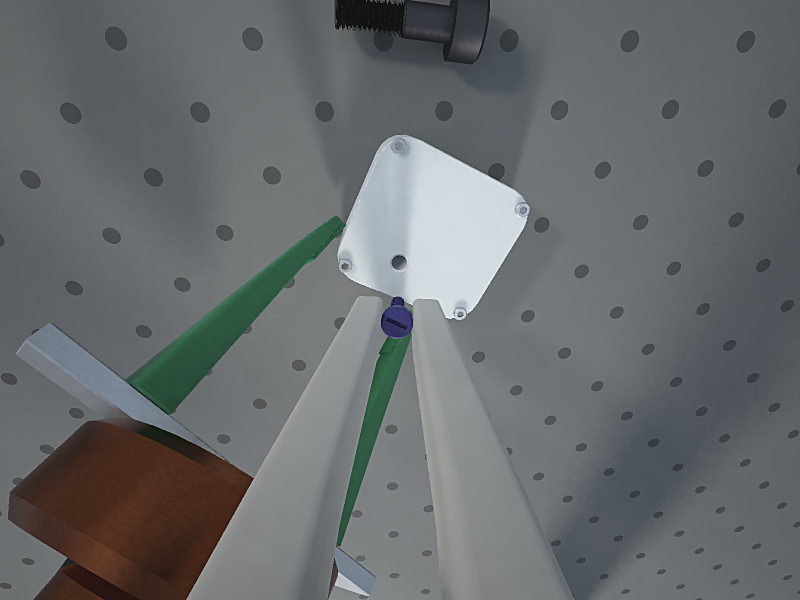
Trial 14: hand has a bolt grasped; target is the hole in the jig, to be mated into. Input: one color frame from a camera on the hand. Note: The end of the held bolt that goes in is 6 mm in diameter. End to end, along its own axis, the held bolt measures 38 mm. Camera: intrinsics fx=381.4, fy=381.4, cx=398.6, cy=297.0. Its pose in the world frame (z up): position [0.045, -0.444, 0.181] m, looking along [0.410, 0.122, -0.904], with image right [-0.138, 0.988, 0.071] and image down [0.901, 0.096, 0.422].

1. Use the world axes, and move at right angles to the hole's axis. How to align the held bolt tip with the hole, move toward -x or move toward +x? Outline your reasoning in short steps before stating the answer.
Move to the right ≈ 3.7 mm, along [-0.30, 0.95, 0.00]
Move away from the viewer ≈ -17.4 mm, along [0.95, 0.30, 0.00]
x: 3.7 × -0.3 + -17.4 × 0.95 = -17.6 mm
Final answer: -x

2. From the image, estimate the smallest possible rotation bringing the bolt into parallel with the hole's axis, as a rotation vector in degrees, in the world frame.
[-6, 14, 0]

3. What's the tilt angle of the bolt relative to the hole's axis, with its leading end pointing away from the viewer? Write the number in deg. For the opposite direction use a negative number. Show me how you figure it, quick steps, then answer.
If it were straight, the bolt would be seen about 26° from end-on
It's seen about 11° from end-on
Its tail end leans 26 - 11 = 15° toward the viewer, so its leading end points away from the viewer
Final answer: 15

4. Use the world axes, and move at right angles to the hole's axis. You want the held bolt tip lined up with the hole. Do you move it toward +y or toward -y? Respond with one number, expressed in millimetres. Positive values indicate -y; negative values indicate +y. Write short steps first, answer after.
Move to the right ≈ 3.7 mm, along [-0.30, 0.95, 0.00]
Move away from the viewer ≈ -17.4 mm, along [0.95, 0.30, 0.00]
y: 3.7 × 0.95 + -17.4 × 0.3 = -1.7 mm
Final answer: 1.7

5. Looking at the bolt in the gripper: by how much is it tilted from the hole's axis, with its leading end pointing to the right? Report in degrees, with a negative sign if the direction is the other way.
2

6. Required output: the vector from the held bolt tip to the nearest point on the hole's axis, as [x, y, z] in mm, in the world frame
[-17.7, -1.6, 0.0]

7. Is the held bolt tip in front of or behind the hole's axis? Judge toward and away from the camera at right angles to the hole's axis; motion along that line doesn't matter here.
behind
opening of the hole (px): (399, 263)
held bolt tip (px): (397, 302)
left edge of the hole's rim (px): (391, 264)
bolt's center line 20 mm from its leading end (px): (397, 312)
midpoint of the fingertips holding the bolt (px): (397, 315)
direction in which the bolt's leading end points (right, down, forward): [0.01, -0.18, 0.98]
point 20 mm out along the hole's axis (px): (403, 281)
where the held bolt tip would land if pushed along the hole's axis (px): (397, 300)
